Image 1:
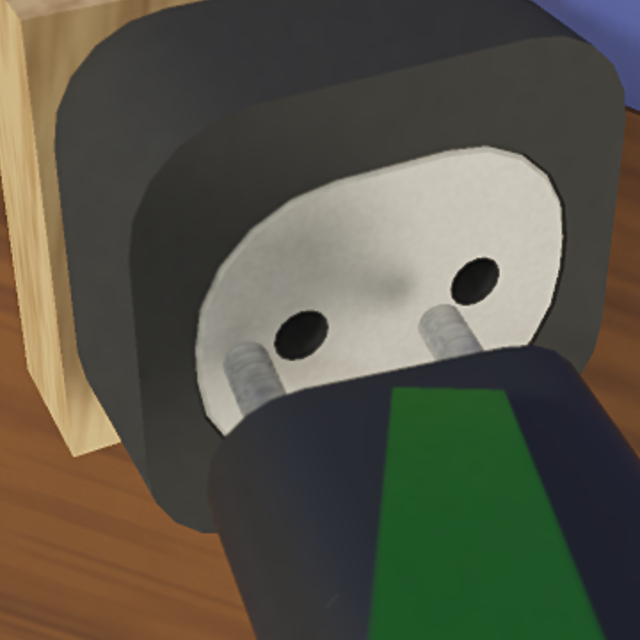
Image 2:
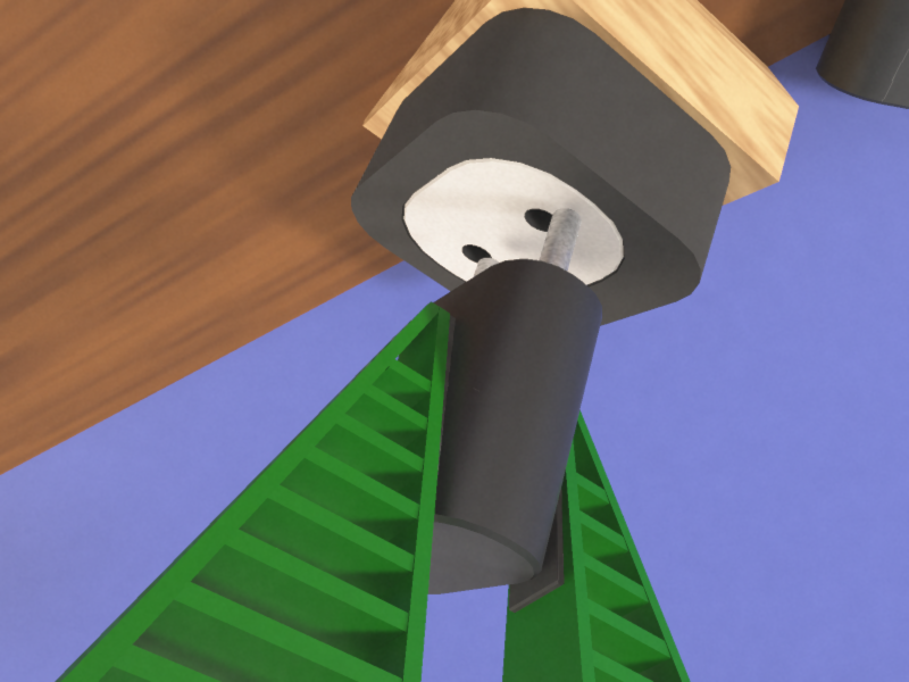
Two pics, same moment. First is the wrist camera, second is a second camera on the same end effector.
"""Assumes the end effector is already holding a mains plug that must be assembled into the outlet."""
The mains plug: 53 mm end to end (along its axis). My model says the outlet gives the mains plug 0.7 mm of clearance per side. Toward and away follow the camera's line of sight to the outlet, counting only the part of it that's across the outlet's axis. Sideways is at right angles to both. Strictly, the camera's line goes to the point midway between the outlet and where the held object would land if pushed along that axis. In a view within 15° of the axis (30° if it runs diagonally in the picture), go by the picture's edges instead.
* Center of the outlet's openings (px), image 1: (390, 307)
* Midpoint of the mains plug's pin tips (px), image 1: (342, 338)
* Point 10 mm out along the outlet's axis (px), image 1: (442, 367)
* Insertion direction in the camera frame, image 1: [-0.47, -0.48, 0.74]
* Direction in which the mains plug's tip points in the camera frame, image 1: [-0.34, -0.52, 0.79]
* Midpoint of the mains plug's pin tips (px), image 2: (527, 241)
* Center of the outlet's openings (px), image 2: (507, 238)
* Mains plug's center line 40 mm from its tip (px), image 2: (455, 466)
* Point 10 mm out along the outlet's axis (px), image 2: (486, 288)
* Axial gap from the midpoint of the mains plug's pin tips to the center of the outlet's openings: 2.7 mm
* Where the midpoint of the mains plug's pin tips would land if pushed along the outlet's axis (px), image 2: (533, 228)
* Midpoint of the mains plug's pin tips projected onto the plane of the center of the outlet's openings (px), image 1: (329, 322)
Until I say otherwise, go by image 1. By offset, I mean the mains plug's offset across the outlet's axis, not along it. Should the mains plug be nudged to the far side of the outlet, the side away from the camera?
Yes
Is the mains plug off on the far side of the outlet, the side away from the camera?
No
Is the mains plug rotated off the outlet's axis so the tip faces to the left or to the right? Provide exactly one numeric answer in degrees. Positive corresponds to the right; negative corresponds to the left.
7
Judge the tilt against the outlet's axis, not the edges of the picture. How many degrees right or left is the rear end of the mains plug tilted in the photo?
7° left.
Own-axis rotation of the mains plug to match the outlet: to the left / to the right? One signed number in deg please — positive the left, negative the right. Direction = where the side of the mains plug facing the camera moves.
1
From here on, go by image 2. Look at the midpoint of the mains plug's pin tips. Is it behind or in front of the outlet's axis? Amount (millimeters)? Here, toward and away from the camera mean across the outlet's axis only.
In front, 5.7 mm
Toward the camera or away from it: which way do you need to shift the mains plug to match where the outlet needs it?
Away
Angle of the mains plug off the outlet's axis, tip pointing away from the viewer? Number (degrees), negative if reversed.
8
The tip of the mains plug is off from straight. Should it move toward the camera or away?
toward
